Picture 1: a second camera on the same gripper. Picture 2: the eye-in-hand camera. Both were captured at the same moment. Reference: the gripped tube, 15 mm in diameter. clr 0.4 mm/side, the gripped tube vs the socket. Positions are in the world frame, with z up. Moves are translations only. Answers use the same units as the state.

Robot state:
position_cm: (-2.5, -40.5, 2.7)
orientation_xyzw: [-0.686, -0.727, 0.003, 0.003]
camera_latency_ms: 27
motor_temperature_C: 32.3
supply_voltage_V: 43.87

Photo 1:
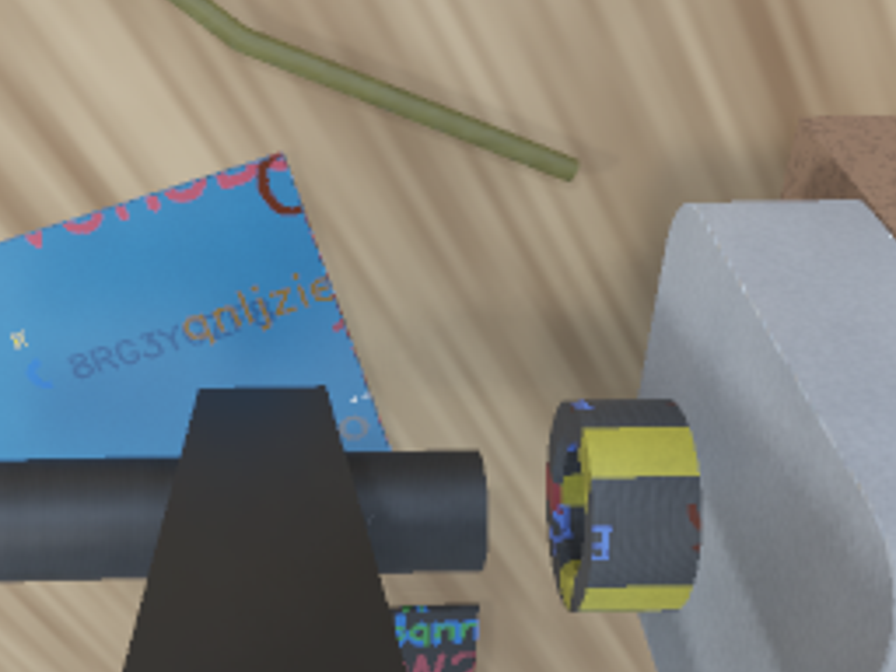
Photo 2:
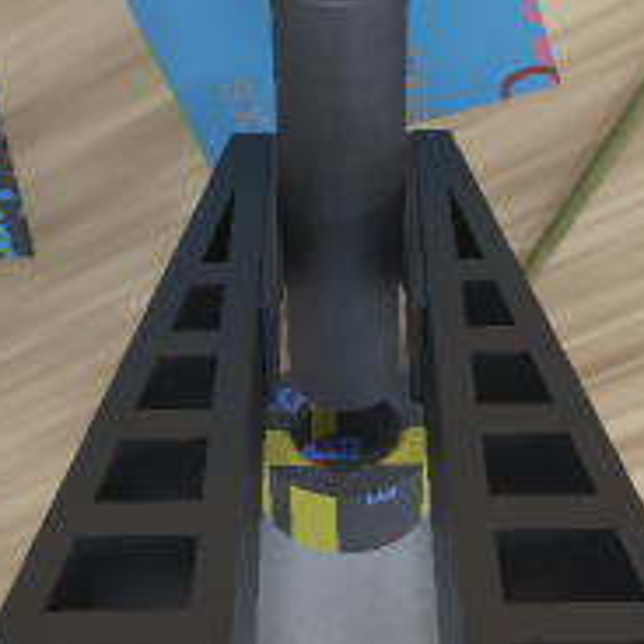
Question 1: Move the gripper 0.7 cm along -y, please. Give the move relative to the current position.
(0.0, -0.7, 0.0)
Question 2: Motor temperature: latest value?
32.3 C
